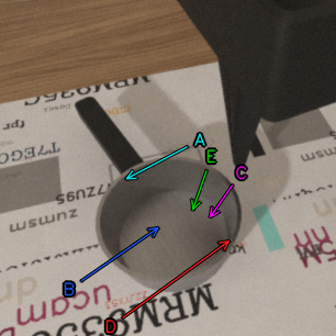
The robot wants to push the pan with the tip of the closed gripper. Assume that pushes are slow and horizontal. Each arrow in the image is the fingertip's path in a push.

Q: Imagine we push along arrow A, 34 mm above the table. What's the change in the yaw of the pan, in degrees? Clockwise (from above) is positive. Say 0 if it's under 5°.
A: -19
